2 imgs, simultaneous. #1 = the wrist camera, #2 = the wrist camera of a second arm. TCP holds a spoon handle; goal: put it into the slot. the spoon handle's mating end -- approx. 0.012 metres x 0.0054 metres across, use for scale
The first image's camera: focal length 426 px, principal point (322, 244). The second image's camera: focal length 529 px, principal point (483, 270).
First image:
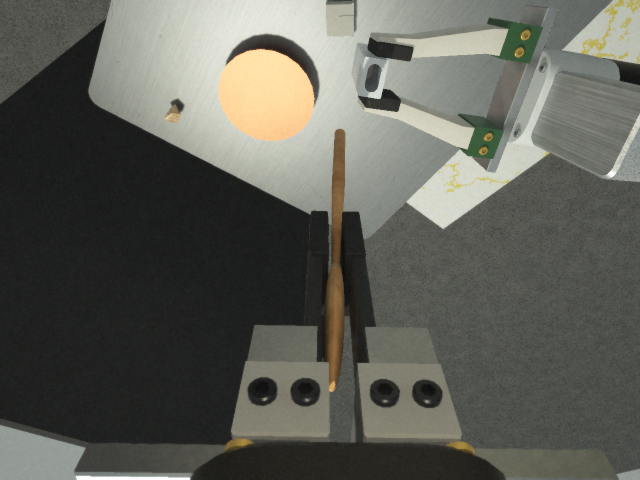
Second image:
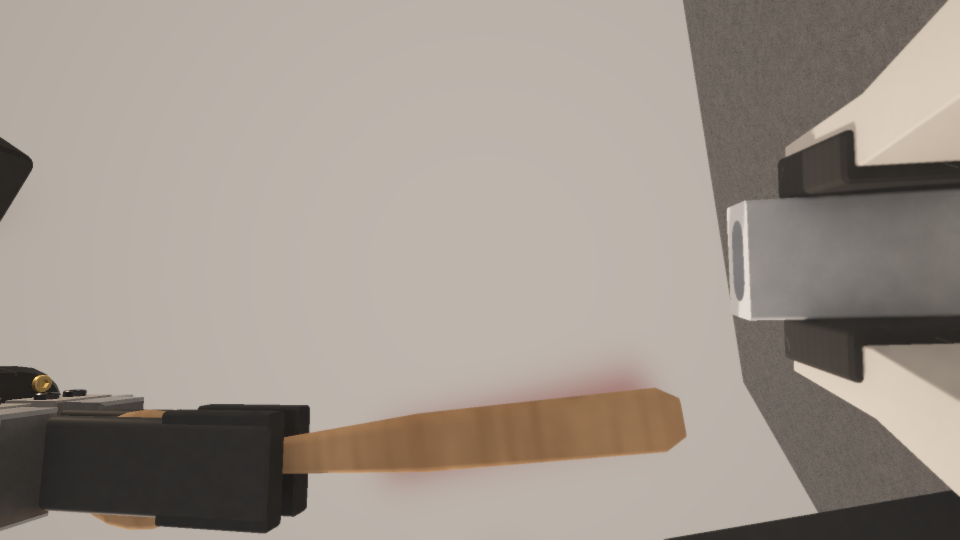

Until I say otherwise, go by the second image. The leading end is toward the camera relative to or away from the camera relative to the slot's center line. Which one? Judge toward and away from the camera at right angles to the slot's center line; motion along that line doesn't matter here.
away
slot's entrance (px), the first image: (373, 78)
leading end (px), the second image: (682, 417)
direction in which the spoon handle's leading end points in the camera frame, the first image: [0.04, -0.62, 0.79]
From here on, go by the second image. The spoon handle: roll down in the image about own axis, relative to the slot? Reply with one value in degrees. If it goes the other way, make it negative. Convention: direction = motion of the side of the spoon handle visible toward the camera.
-8
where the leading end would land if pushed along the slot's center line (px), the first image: (339, 132)
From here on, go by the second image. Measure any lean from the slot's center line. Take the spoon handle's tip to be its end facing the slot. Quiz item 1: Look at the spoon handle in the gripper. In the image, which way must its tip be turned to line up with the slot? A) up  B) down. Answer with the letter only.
B
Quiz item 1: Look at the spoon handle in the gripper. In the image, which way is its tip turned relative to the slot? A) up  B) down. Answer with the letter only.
A
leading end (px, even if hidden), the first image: (339, 136)
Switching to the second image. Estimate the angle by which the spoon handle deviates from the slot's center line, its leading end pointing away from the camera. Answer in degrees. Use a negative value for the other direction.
-2
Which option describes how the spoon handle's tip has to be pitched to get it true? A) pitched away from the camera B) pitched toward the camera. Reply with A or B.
A
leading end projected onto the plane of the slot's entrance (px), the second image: (727, 418)
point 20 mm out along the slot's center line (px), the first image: (377, 86)
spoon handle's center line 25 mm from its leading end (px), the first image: (339, 158)
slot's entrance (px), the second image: (738, 260)
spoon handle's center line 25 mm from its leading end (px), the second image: (551, 429)
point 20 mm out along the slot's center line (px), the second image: (613, 265)
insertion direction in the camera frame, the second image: [0.98, -0.04, -0.20]
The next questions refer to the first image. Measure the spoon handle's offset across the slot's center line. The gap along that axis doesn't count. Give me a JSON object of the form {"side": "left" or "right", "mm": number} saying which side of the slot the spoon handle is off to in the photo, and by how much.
{"side": "left", "mm": 16}
